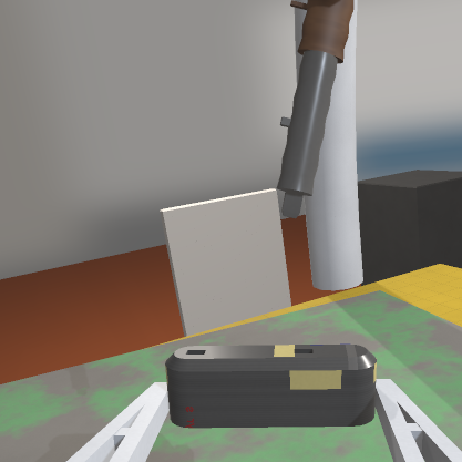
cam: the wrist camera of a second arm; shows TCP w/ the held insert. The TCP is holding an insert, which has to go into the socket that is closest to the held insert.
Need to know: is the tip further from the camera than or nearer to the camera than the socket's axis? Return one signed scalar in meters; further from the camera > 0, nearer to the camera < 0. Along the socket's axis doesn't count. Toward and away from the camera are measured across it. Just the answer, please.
0.000
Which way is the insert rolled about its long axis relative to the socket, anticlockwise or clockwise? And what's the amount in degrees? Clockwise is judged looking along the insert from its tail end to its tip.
Unclear from this view: somewhere between 7 deg clockwise and 23 deg anticlockwise. I'd look again from closer, or from another side.
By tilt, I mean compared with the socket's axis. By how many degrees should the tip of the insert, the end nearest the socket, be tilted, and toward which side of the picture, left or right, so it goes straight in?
12° to the right
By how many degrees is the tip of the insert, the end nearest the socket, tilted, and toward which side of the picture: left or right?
12° to the left
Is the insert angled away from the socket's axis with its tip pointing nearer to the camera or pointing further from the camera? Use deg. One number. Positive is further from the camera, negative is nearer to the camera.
-14
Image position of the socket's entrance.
(303, 351)
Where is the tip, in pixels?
(289, 217)
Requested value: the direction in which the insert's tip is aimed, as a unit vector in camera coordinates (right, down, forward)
[-0.19, 0.98, 0.08]
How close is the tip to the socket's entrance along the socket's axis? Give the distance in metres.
0.030 m
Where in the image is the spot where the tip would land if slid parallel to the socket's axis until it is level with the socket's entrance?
(291, 350)
